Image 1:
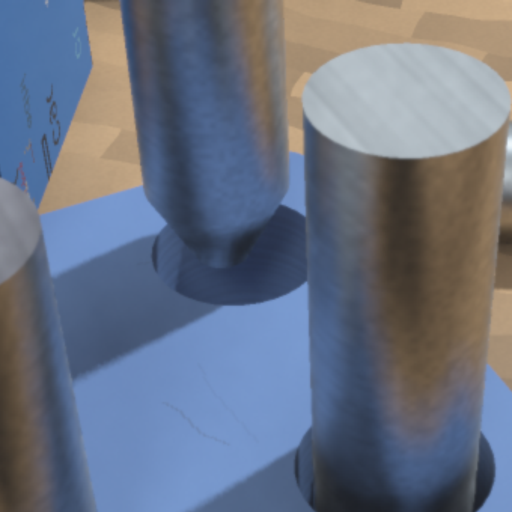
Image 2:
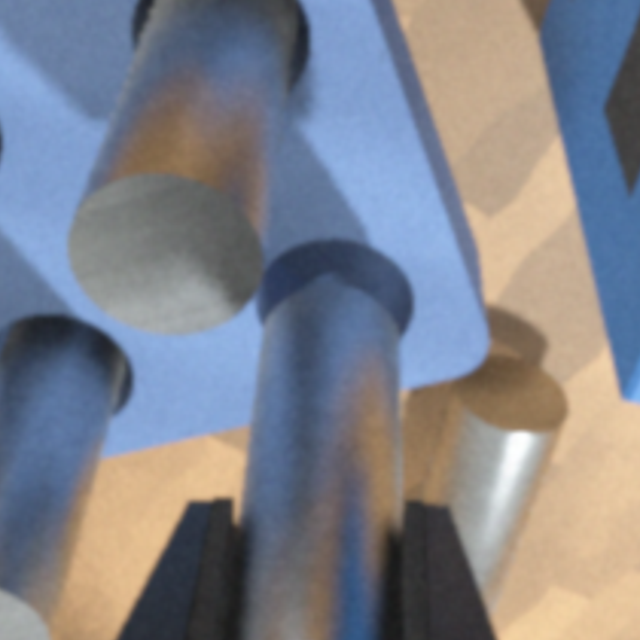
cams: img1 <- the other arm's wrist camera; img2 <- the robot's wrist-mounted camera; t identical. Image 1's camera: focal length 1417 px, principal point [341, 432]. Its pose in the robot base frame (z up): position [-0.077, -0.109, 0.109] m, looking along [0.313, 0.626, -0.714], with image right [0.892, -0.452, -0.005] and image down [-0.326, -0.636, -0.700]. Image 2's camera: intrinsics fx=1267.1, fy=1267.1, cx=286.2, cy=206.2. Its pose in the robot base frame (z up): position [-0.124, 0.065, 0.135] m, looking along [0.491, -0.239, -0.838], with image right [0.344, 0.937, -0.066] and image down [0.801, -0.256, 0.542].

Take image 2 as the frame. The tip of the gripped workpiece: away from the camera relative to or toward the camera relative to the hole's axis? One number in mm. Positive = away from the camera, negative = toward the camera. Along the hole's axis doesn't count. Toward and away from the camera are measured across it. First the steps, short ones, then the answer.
Image 2: tip at [333, 293], hole at [334, 304]
Image 1: tip at [222, 250], hole at [237, 249]
Let g be the gap along the axis, d the offset away from image 2's camera, and s the offset to the right in image 2
s ≈ -0.2 mm
In image 2 it looks -1.4 mm out along the axis: 0.61 g + 0.8 d = -1.4
In image 1 it looks 0.0 mm out along the axis: 0.79 g + 0.62 s = 0.0
Solving: g = 0.2 mm, d = -1.9 mm
=> -1.9
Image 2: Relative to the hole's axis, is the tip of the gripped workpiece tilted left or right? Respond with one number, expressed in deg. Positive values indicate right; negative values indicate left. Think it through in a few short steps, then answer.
Tip at [333, 293]
50 mm back along its center line: [316, 580]
If it were straight, that would be at [316, 580]
The difference has a component of 0.0 px right
At about 9.57 px/mm, that's 0.0 / 9.57 = 0.0 mm
Its back end leans asin(0.0 / 50) = 0° that way
=> 0
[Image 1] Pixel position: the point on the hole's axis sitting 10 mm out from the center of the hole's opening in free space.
[233, 185]
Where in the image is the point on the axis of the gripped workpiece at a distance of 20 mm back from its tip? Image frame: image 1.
[211, 117]
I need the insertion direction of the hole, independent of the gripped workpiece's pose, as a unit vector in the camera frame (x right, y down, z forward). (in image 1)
[0.01, 0.70, 0.71]
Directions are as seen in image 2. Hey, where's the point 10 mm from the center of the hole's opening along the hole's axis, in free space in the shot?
[331, 350]
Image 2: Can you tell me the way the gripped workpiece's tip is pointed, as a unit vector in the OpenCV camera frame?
[0.07, -0.54, 0.84]
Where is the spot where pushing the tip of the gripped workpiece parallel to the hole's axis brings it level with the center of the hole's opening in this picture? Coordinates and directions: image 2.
[333, 293]
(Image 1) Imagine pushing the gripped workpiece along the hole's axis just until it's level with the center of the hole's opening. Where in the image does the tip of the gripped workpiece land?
[222, 251]
